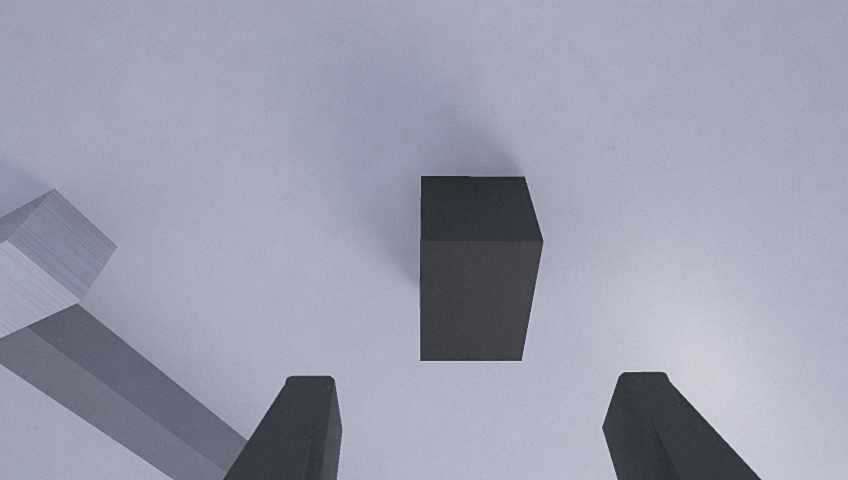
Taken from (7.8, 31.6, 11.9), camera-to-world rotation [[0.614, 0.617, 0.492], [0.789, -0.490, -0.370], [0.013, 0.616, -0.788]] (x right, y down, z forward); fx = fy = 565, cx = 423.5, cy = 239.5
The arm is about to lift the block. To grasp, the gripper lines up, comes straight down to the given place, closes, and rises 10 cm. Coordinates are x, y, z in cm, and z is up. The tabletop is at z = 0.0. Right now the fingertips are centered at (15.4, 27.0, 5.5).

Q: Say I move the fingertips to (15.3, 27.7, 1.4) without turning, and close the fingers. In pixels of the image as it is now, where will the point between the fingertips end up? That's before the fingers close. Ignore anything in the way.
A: (482, 244)

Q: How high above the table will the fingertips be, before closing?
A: 1.4 cm

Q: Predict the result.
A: It's held firmly, and lifts cleanly.

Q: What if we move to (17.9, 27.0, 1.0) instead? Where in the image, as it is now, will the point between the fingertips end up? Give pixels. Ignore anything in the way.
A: (512, 304)

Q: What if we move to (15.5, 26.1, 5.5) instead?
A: (441, 423)
